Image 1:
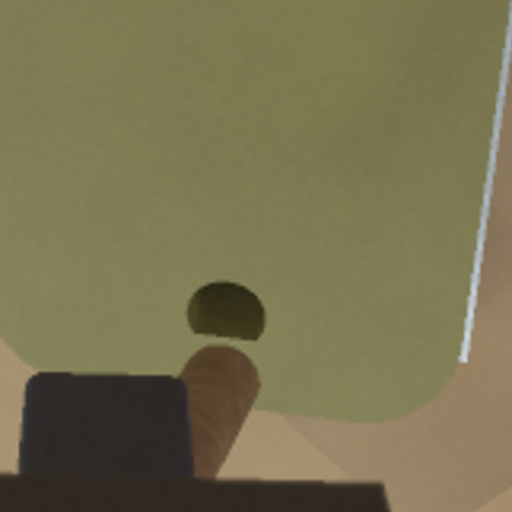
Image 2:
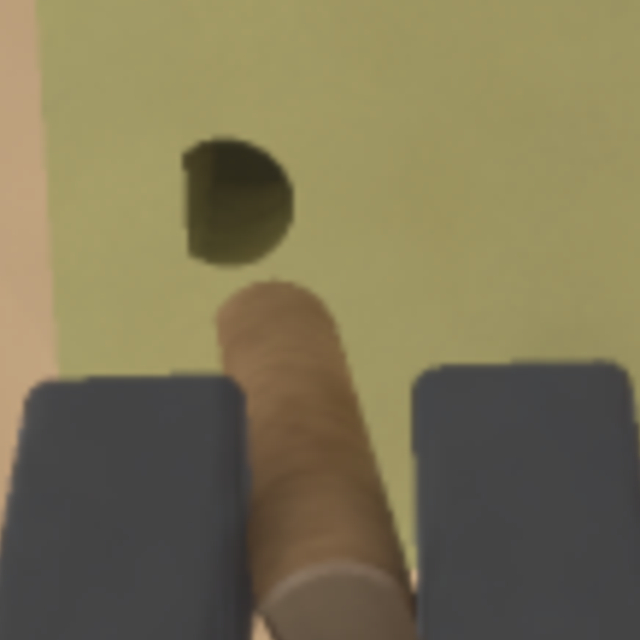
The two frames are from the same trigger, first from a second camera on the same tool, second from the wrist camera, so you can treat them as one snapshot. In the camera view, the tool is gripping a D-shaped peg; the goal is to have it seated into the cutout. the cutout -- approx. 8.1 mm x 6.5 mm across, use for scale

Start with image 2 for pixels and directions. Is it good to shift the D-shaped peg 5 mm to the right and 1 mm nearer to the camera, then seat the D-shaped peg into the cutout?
Not yet. That move goes the wrong way. Tilt the D-shaped peg's back end 6.6 deg to the left and 8.0 deg further from the camera, pivoting on its leading end. Turn it 25.2 deg clockwise, as seen from its back end. Shift the D-shaped peg 5 mm to the left and 1 mm nearer to the camera. Then slide it straight in.
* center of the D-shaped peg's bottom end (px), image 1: [222, 379]
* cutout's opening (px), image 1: [226, 316]
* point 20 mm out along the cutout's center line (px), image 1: [194, 432]
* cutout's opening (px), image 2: [227, 203]
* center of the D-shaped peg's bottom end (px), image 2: [272, 343]
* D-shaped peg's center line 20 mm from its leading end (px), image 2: [297, 462]
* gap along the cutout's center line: 17 mm
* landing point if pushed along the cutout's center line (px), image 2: [298, 233]
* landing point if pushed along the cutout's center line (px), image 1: [247, 283]
